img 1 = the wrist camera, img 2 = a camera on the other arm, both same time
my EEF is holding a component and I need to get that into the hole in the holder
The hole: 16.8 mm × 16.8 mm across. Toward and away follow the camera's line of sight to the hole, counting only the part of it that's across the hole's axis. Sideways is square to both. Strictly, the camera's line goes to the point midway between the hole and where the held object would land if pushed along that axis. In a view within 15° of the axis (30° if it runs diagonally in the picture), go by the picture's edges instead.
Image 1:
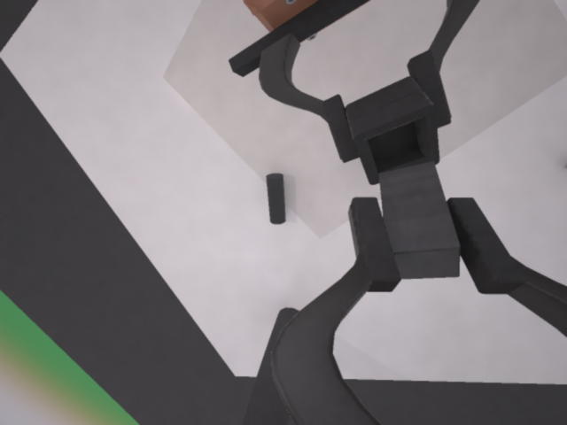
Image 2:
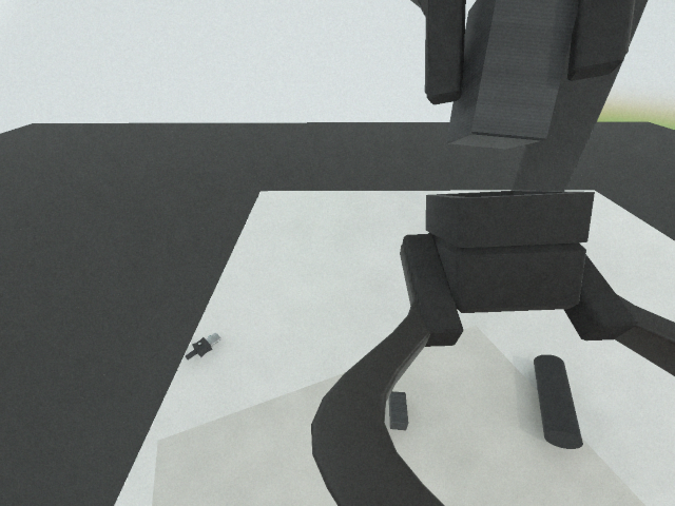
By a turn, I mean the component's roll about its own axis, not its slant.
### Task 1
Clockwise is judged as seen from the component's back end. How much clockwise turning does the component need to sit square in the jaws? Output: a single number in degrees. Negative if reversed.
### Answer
+26

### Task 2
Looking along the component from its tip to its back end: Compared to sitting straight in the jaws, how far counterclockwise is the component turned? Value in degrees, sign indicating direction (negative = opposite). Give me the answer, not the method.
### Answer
-26

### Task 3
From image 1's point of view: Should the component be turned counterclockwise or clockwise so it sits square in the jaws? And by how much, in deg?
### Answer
Clockwise, 26 degrees
